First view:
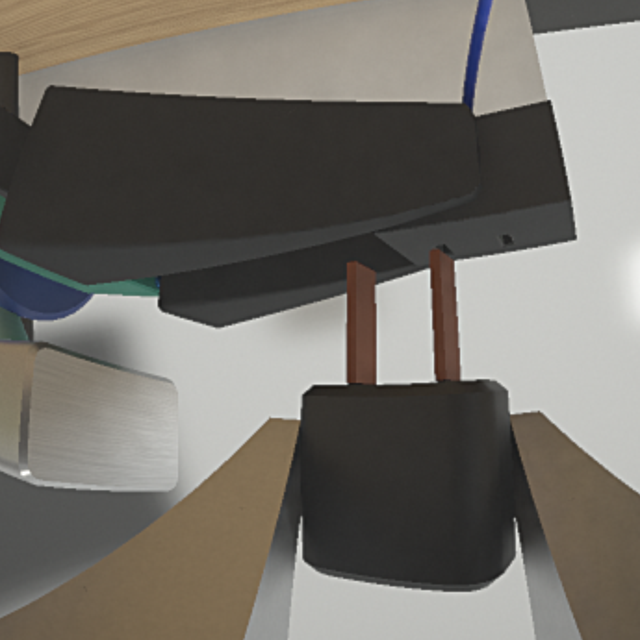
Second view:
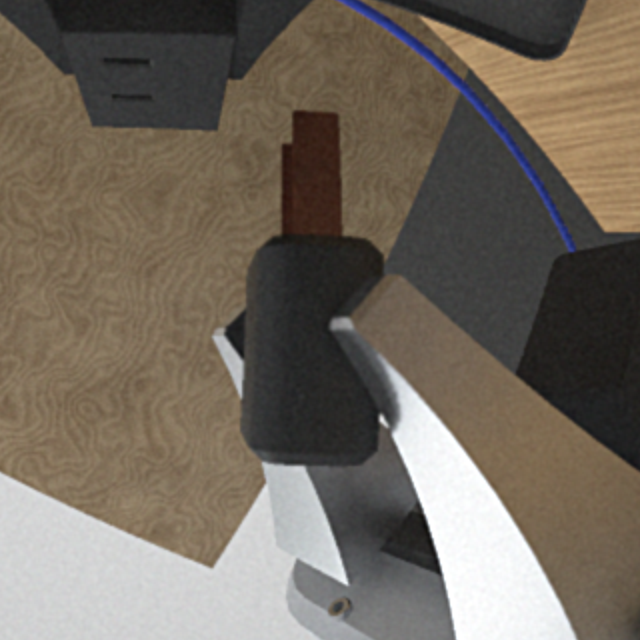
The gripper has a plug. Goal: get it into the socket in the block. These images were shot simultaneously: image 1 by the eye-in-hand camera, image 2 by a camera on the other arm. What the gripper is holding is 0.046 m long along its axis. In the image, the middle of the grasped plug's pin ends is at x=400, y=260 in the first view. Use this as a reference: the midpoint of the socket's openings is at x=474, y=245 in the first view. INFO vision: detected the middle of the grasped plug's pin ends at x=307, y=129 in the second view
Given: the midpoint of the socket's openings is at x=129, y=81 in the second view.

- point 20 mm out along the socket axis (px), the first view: x=482, y=346
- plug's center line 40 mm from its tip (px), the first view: x=408, y=535
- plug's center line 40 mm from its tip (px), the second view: x=304, y=411
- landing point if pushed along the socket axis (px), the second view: x=305, y=74
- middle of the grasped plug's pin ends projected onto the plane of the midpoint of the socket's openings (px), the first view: x=399, y=203

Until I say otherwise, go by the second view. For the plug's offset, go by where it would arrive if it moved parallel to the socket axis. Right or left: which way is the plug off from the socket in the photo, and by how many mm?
Right, 27 mm

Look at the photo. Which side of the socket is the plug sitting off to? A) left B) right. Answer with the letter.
B

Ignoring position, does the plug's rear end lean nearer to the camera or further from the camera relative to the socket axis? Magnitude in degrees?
0 deg

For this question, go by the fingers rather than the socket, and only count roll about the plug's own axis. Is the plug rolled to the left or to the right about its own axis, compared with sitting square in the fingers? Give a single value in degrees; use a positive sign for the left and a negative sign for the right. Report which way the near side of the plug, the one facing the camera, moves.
+24

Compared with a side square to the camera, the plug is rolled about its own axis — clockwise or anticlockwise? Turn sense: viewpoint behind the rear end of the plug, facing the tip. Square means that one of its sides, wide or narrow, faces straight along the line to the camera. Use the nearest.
clockwise

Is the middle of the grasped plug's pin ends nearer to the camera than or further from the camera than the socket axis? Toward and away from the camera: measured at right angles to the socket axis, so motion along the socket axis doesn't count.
nearer

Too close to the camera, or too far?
Too close.

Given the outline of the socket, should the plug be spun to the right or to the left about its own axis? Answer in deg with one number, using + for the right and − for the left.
+3

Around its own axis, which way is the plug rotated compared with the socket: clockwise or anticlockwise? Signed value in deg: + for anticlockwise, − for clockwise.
+3
